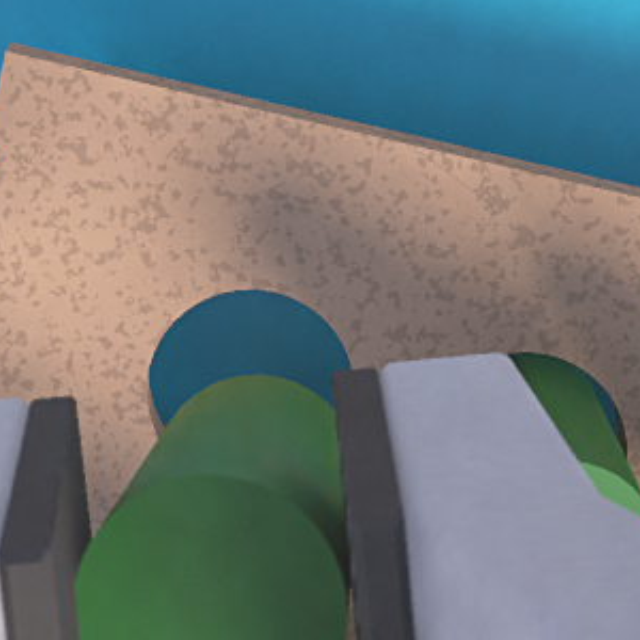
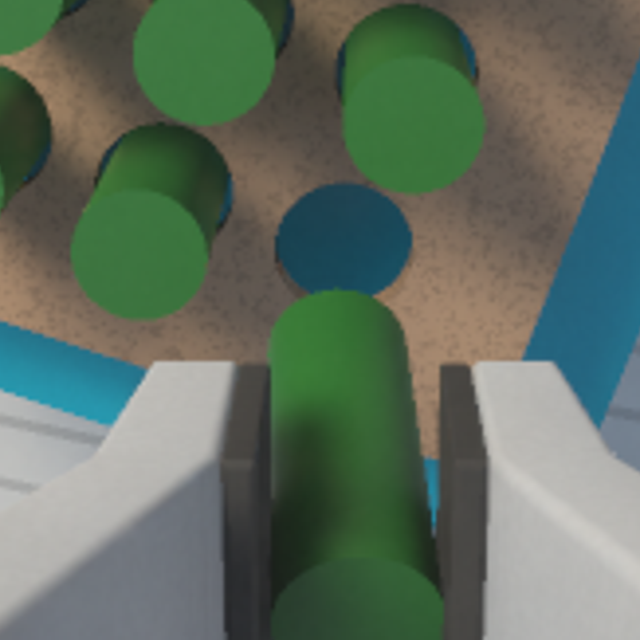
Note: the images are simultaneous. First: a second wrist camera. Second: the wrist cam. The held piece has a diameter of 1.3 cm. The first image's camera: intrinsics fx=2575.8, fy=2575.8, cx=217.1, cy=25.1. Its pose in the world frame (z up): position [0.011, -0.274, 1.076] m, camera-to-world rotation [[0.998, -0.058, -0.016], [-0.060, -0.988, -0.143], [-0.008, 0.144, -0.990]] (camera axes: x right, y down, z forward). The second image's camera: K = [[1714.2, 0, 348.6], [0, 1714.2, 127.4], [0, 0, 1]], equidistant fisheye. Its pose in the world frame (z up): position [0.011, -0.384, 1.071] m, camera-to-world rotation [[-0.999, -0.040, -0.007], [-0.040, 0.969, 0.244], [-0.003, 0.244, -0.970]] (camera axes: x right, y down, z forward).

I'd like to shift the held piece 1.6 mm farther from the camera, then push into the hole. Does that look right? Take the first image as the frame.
No. Tilt the held piece's rear end 3° right and 9° farther from the camera, pivoting on its tip. Then make that move, and guide it straight in.
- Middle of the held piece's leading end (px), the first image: (256, 479)
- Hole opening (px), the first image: (250, 390)
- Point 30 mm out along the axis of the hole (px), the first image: (252, 531)
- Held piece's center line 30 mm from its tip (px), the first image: (223, 573)
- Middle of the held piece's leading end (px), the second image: (337, 350)
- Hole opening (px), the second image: (343, 249)
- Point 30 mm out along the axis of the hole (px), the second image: (342, 353)
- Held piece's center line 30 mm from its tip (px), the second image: (352, 546)
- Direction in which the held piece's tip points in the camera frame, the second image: [-0.04, -0.40, 0.91]
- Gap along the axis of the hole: 25.0 mm
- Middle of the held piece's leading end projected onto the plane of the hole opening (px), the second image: (339, 264)
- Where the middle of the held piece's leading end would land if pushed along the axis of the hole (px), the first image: (254, 368)
